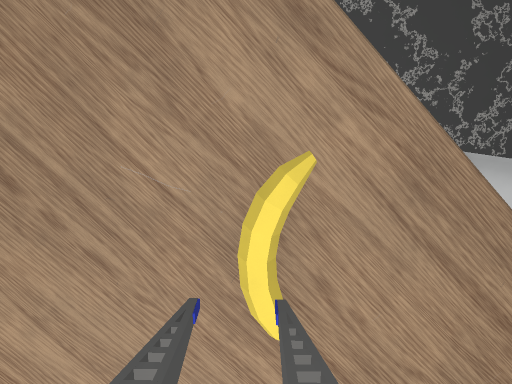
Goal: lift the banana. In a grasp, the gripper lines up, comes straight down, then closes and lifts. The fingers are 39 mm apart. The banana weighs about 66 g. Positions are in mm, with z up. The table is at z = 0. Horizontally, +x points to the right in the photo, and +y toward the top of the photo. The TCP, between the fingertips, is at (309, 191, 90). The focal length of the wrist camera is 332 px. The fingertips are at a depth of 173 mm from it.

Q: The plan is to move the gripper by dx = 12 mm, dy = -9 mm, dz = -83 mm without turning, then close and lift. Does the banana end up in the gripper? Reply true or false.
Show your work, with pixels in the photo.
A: Open fingertips: (234, 256) and (284, 257)
Their height above the table: 7 mm
Way in: clear.
The fingers overlap it by 18 mm from their tips.
Width at the pads: 28 mm
Once gripped, the pads press on it about 5° from head-on.
Weight: about 66 g
Center of mass: (268, 256), 5 mm horizontally from the middle of where it's gripped
The pads can hold that.
Answer: true
